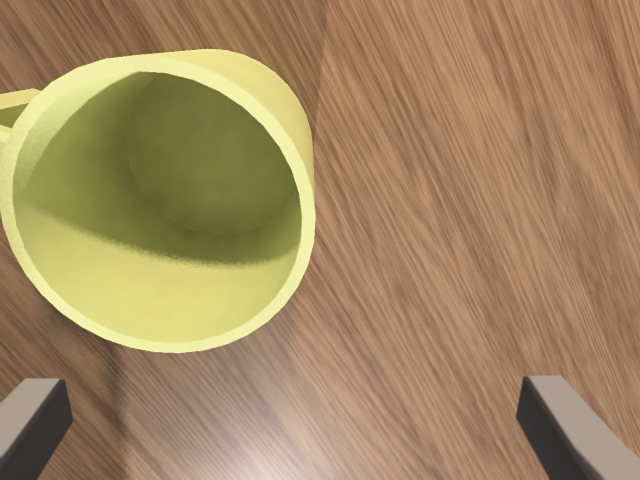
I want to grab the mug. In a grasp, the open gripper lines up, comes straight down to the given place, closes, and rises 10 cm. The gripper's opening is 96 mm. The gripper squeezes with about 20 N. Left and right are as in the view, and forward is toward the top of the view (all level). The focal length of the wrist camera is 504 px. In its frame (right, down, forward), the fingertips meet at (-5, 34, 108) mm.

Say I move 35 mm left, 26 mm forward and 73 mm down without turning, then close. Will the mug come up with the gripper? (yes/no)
yes
